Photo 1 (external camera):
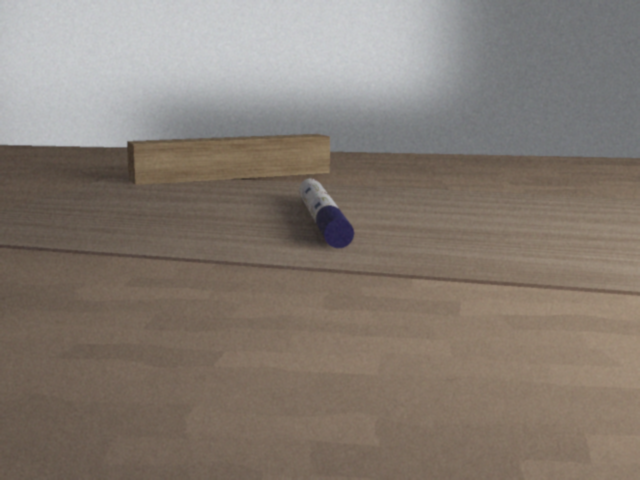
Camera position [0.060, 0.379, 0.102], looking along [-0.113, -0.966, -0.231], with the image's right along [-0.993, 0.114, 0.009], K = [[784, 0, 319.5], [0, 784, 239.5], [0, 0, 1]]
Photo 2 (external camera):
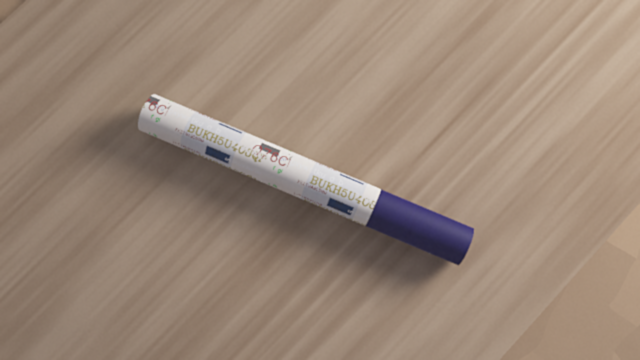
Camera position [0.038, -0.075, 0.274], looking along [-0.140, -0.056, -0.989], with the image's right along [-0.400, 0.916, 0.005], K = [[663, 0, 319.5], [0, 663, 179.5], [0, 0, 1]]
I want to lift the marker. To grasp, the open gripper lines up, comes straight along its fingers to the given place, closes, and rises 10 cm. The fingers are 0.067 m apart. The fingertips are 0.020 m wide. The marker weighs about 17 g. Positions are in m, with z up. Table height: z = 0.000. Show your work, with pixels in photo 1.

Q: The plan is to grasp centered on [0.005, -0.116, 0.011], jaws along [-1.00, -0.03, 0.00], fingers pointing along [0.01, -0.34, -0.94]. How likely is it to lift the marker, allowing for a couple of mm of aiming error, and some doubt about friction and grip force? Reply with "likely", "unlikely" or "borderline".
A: Open fingertips: [264, 200] and [367, 198]
Their height above the table: 0.011 m
Way in: clear.
The fingers overlap it by 0.009 m from their tips.
Width at the pads: 0.015 m
Once gripped, the pads press on it head-on.
Weight: about 17 g
Center of mass: [322, 208]
The pads can hold that.
Answer: likely
